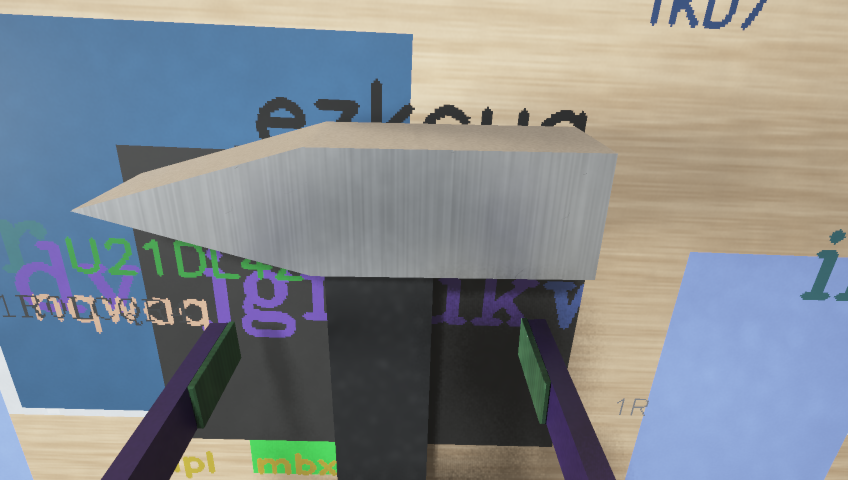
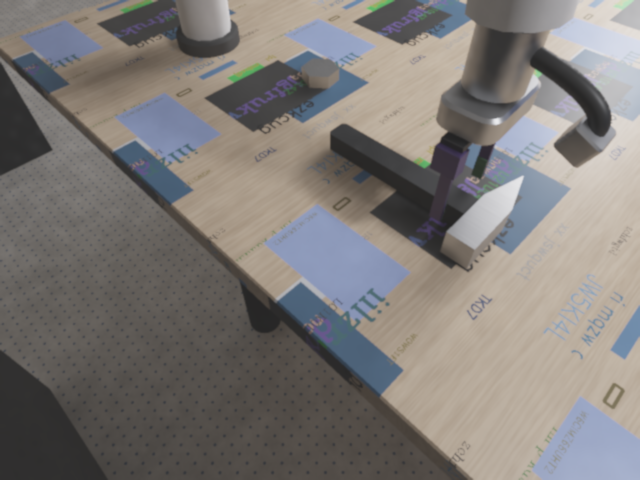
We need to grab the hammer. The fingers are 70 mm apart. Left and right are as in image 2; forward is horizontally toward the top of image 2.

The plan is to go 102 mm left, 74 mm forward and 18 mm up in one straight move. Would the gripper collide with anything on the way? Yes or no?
No
